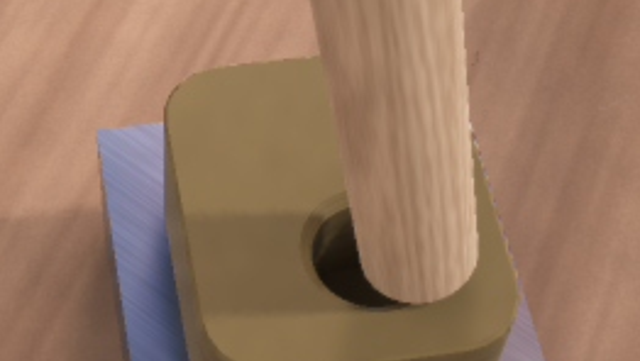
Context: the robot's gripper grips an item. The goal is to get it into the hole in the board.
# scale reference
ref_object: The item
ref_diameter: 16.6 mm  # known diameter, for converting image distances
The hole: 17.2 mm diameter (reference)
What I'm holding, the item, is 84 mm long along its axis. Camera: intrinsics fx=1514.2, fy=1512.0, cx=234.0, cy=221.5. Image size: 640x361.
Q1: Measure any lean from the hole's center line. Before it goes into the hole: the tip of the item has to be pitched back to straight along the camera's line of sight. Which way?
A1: Toward the lens
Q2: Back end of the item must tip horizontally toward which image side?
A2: Right
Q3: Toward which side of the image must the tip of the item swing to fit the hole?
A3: Left
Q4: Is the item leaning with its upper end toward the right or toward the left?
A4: Its upper end is leaning toward the left.
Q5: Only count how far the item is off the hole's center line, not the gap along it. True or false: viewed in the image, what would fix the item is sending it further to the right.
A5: False
